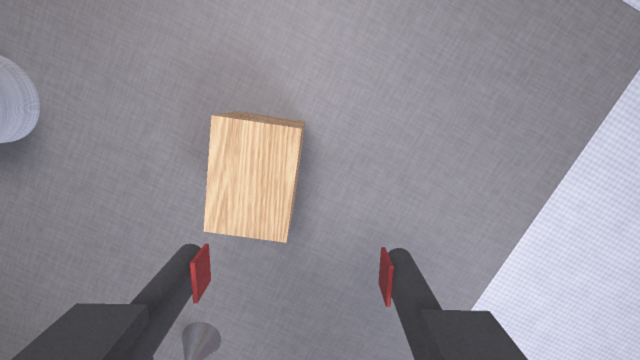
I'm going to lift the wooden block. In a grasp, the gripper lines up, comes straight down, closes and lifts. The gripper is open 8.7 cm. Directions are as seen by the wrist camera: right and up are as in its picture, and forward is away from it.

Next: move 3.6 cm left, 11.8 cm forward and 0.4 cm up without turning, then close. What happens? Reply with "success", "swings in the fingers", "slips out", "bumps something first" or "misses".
slips out

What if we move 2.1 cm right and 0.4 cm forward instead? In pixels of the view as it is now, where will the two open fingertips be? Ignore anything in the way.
(252, 259) and (416, 263)

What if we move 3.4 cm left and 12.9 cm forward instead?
(219, 226) and (316, 228)
